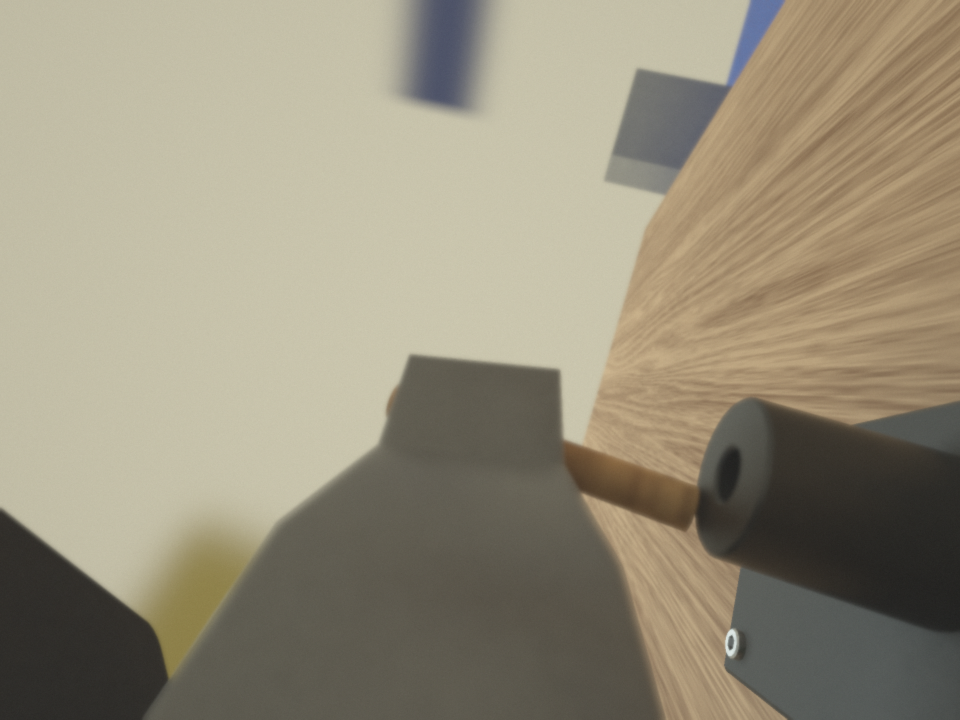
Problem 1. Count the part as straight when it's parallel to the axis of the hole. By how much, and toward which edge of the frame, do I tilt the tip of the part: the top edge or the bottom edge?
2.0° toward the top edge
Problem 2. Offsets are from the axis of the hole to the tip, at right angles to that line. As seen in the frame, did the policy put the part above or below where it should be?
Below
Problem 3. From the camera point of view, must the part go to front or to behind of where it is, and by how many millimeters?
To front, 7.6 mm
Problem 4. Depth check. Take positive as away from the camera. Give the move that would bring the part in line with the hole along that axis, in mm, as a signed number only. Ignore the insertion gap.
-7.6
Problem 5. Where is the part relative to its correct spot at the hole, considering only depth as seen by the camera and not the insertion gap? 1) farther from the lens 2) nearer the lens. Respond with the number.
1
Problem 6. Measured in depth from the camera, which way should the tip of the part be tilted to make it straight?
Away from the camera
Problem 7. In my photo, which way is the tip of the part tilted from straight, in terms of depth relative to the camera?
Toward the camera
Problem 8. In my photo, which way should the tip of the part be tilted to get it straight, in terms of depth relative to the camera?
Away from the camera
